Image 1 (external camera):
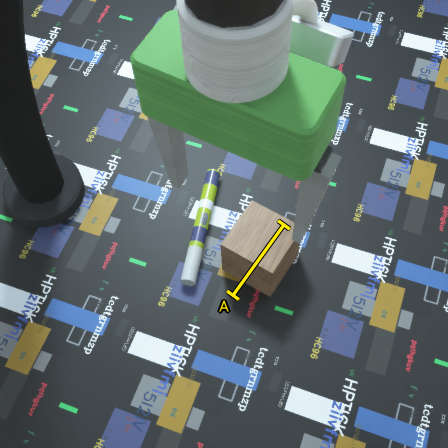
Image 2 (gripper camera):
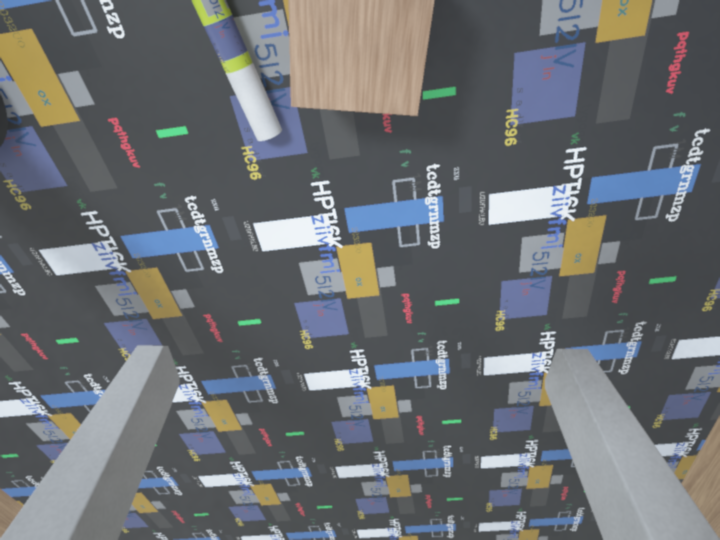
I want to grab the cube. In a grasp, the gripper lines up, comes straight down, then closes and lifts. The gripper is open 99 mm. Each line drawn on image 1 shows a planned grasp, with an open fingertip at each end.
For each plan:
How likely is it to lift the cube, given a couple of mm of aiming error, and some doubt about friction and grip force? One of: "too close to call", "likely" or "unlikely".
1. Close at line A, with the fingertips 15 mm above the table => likely
